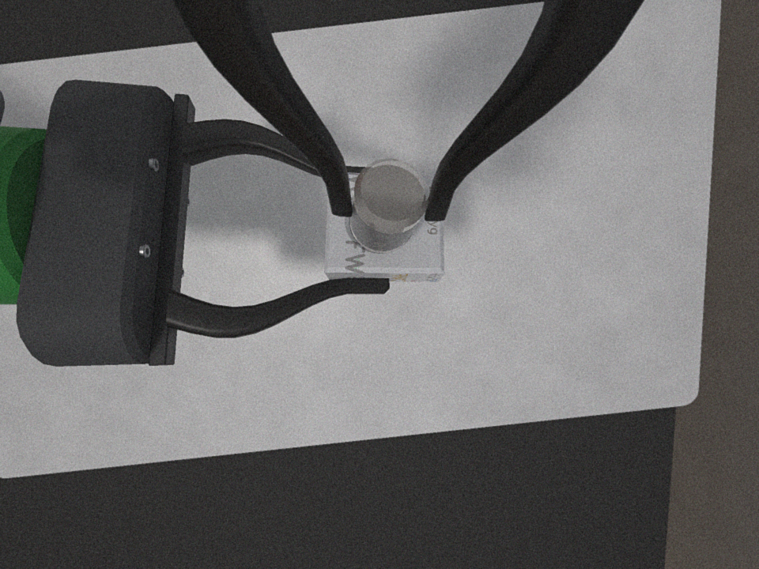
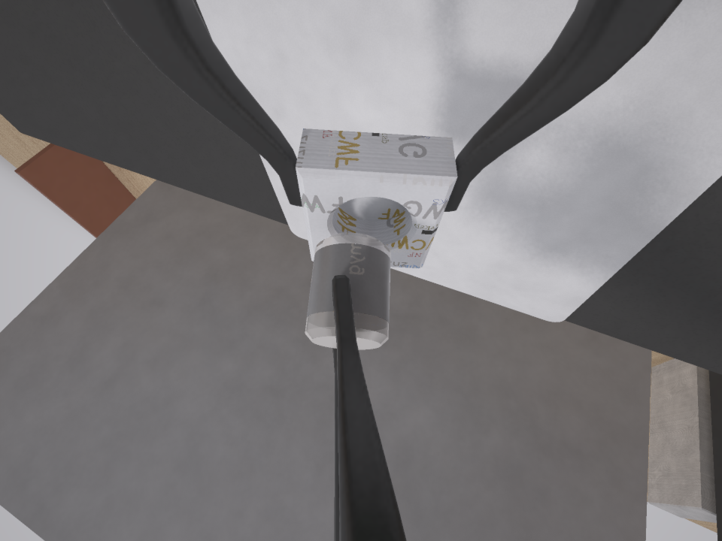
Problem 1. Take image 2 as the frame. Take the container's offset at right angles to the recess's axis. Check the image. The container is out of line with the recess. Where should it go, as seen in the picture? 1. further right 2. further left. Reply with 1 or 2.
1
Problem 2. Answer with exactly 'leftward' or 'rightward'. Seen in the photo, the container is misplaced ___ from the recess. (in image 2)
leftward
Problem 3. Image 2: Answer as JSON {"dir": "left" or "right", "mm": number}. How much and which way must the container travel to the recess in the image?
{"dir": "right", "mm": 5.7}
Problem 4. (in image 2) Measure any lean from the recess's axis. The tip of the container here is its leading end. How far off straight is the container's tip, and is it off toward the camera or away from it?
7°, toward the camera
